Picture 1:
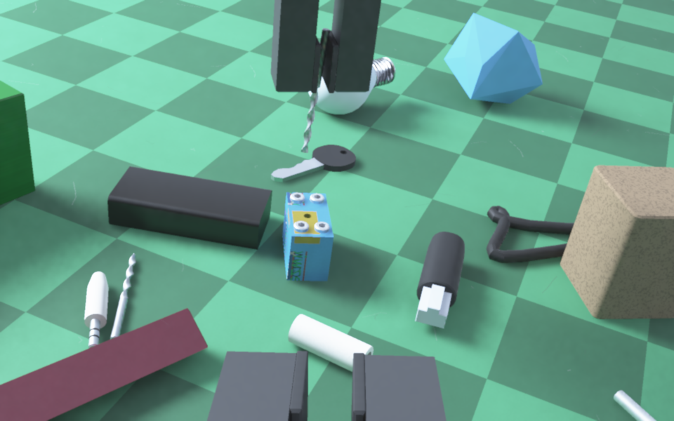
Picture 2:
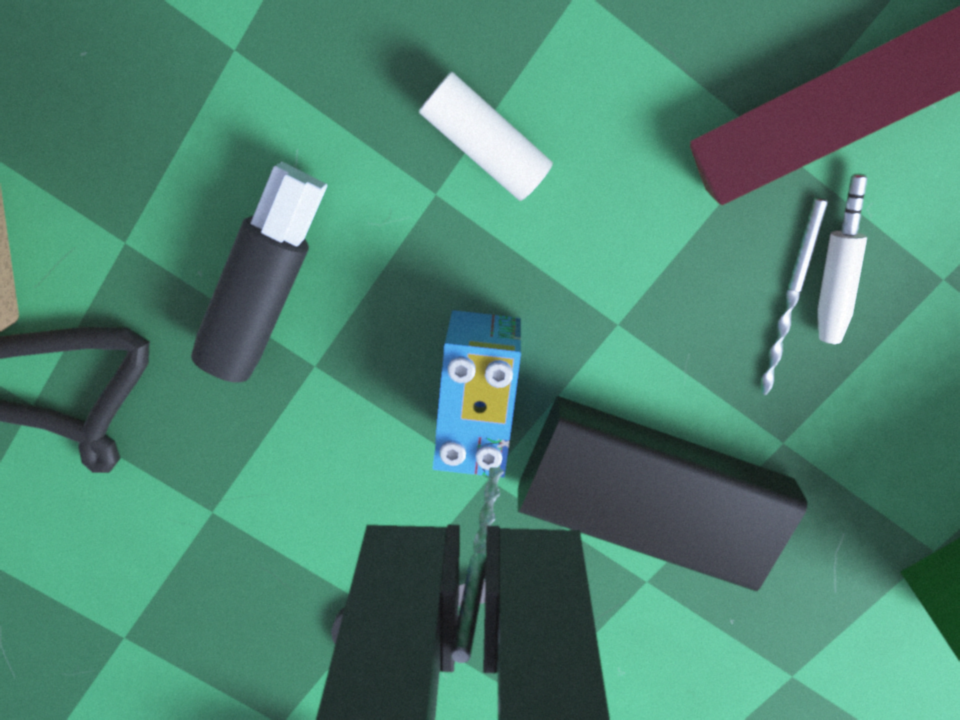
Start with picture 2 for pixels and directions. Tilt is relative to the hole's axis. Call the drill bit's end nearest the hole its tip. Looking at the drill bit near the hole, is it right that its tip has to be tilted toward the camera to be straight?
No
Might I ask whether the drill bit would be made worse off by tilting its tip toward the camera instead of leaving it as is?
Yes
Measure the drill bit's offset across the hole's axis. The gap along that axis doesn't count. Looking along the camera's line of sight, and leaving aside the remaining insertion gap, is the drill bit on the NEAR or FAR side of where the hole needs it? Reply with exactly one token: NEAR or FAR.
NEAR
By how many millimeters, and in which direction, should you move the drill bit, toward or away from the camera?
1.8 mm away from the camera
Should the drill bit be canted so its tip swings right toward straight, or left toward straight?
Left
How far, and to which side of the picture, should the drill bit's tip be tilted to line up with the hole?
4° to the left
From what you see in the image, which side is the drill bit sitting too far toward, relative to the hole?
The right
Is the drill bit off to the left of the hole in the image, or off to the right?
It's off to the right.
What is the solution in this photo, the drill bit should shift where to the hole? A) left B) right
A
